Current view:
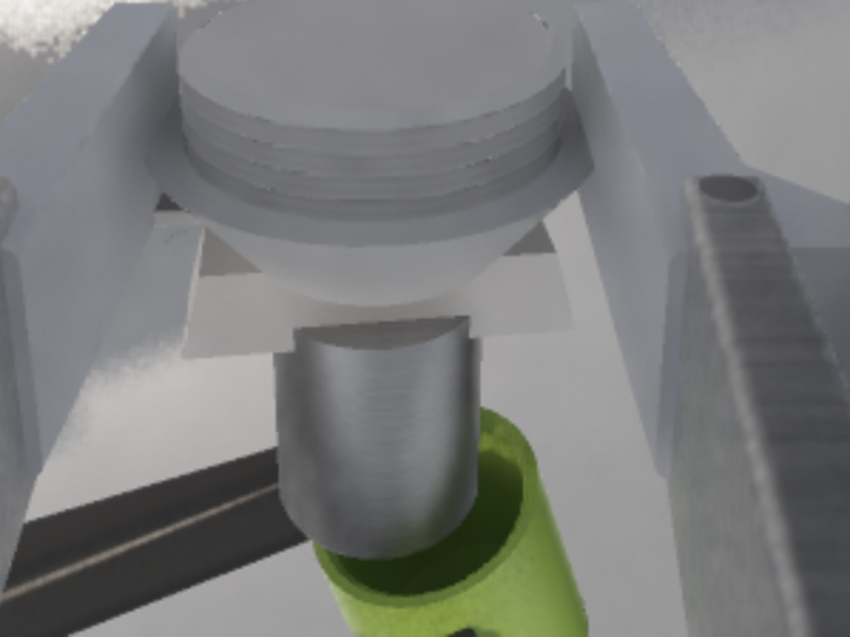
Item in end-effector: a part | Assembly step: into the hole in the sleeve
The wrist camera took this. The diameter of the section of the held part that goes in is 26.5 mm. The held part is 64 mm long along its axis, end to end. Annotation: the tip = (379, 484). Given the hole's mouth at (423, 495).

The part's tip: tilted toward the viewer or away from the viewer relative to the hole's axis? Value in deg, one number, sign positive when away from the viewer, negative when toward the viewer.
-2
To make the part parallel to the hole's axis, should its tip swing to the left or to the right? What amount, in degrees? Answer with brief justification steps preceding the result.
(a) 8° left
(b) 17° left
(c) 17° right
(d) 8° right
Tip at (379, 484)
50 mm back along its center line: (374, 142)
If it were straight, that would be at (255, 184)
The difference has a component of 127.4 px to the right
At about 8.56 px/mm, that's 127.4 / 8.56 = 14.9 mm
Its rear end leans asin(14.9 / 50) = 17° that way, so its tip points to the left
=> c
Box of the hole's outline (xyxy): [328, 415, 521, 589]
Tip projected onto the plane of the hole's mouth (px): (387, 504)
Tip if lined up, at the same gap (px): (415, 475)
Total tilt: 17°
